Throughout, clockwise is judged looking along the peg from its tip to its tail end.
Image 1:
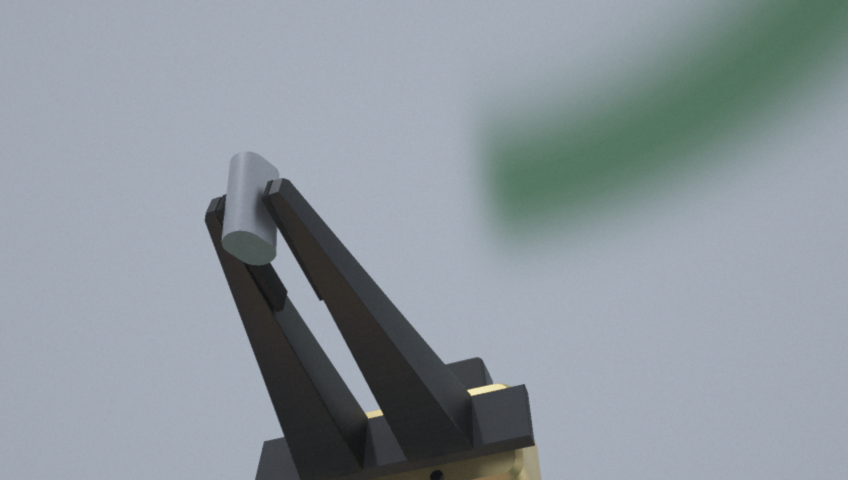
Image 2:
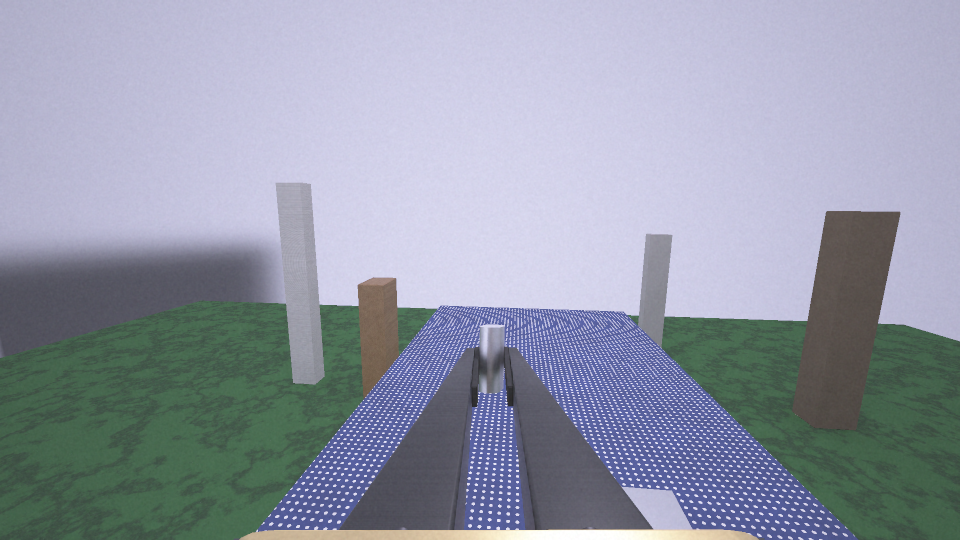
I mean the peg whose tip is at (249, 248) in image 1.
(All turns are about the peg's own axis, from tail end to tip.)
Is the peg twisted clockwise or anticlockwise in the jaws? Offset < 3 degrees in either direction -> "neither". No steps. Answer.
anticlockwise
